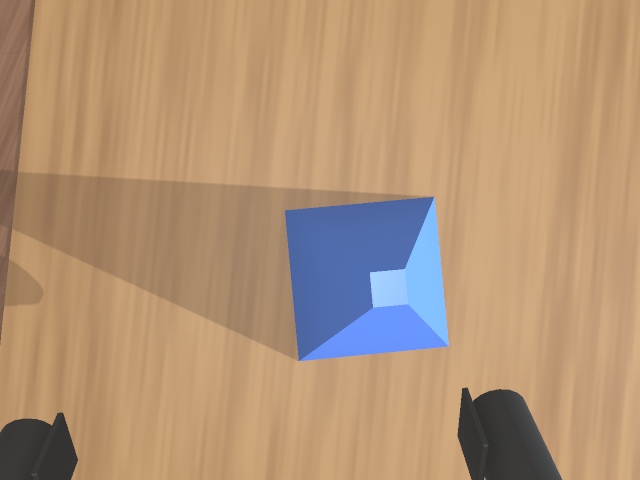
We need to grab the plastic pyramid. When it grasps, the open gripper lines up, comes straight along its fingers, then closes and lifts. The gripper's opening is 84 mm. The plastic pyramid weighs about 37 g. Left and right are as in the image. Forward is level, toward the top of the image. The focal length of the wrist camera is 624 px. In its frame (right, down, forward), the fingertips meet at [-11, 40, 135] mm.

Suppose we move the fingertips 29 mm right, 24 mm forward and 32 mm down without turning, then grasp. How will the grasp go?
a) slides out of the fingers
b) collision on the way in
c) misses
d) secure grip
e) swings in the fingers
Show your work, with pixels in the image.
Open fingertips: [225, 311] and [535, 293]
Their height above the table: 22 mm
Way in: clear.
The fingers overlap it by 17 mm from their tips.
Width at the pads: 30 mm
Once gripped, the pads press on it about 20° from head-on.
Weight: about 37 g
Center of mass: [372, 280]
The pads can hold that.
Answer: d

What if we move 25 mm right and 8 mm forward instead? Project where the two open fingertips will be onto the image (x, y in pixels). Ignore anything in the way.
[189, 397] and [573, 374]

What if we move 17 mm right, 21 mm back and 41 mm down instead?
[186, 467] and [483, 448]

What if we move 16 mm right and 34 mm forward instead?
[145, 276] and [530, 255]

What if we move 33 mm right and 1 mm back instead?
[227, 437] and [610, 413]

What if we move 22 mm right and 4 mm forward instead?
[176, 414] and [561, 390]
